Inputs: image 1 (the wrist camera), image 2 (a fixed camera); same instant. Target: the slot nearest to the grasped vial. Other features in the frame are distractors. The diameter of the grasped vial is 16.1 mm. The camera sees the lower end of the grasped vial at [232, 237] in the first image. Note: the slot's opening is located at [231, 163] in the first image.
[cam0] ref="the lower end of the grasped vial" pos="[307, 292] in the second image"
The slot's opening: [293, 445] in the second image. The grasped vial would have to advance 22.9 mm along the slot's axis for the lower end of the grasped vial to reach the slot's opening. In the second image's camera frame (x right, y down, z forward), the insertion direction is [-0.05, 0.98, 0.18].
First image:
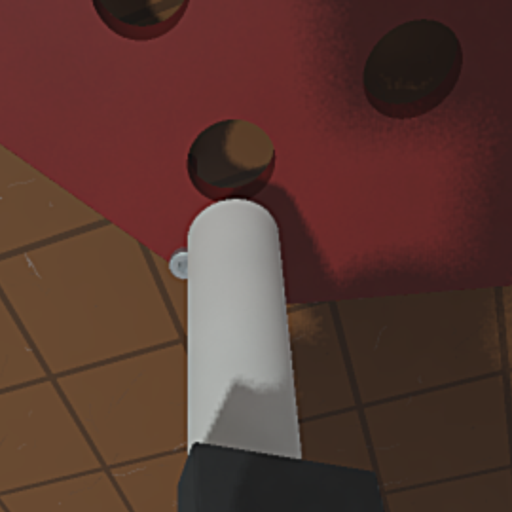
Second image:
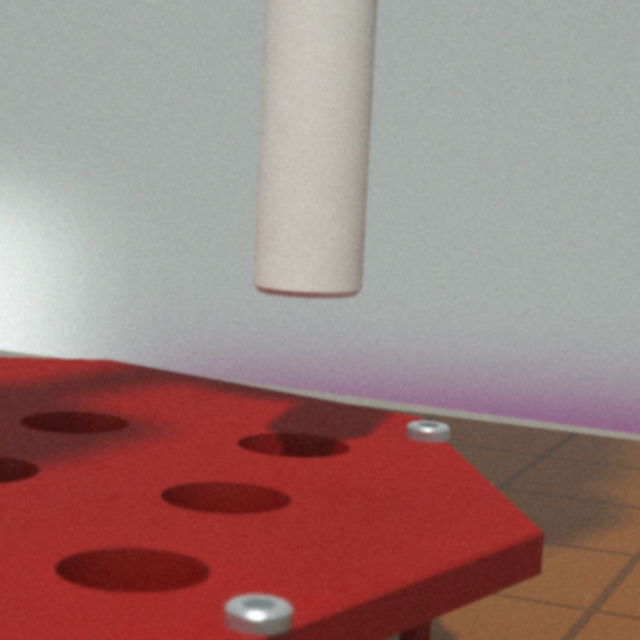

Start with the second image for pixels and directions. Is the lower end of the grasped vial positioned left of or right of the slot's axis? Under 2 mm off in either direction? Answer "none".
none

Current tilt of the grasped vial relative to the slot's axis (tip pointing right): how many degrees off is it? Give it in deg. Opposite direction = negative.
0.2
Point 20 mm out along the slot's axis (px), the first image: [233, 222]
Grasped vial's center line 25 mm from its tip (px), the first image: [237, 328]
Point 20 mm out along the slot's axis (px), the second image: [300, 312]
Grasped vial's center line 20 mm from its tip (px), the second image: [313, 155]
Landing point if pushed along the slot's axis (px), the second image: [299, 444]
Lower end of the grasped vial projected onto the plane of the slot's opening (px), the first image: [229, 168]
